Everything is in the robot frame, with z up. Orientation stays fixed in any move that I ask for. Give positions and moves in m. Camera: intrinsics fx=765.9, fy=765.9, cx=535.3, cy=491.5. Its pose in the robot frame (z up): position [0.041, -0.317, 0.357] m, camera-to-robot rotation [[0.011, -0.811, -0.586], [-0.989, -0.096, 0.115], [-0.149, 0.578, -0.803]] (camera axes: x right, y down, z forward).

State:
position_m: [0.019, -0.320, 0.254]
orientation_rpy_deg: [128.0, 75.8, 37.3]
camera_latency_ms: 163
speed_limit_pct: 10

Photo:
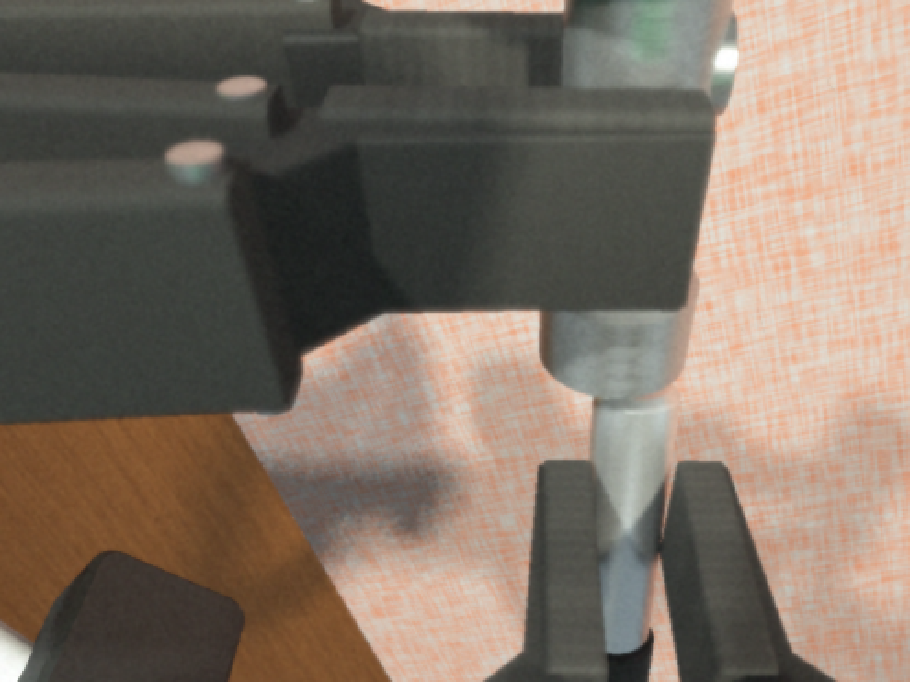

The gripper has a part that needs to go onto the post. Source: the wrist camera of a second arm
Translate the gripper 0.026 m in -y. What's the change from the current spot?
[0.000, -0.026, 0.000]
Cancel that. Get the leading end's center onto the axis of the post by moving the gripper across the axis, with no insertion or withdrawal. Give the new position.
[0.019, -0.324, 0.254]
